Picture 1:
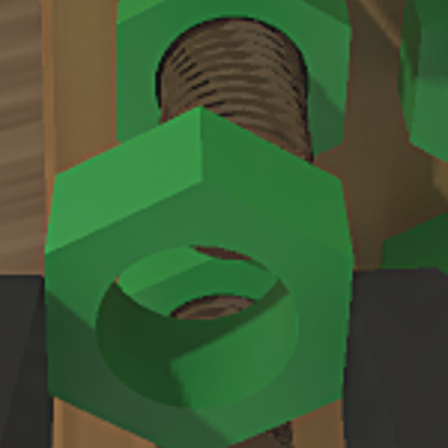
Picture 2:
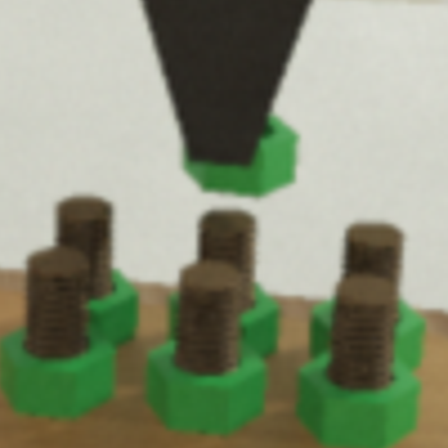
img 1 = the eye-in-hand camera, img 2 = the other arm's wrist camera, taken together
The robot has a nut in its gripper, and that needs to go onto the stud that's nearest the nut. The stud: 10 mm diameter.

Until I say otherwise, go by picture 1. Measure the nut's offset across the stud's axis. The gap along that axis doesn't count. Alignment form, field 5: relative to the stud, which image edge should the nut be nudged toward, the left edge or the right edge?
Right edge
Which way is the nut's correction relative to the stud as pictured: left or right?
Right
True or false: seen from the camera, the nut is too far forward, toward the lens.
True
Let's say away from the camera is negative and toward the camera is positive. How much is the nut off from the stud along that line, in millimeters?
+1 mm
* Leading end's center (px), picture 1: (196, 244)
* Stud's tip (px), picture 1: (238, 199)
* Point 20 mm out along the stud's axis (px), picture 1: (250, 412)
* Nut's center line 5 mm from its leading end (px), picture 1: (196, 293)
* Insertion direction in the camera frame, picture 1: [0.02, -0.38, 0.92]
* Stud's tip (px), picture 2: (228, 218)
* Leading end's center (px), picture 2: (237, 177)
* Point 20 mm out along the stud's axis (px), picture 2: (233, 101)
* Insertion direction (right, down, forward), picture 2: [-0.03, 0.92, 0.38]
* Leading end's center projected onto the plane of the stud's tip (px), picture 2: (235, 212)
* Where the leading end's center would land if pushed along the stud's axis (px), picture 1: (195, 186)
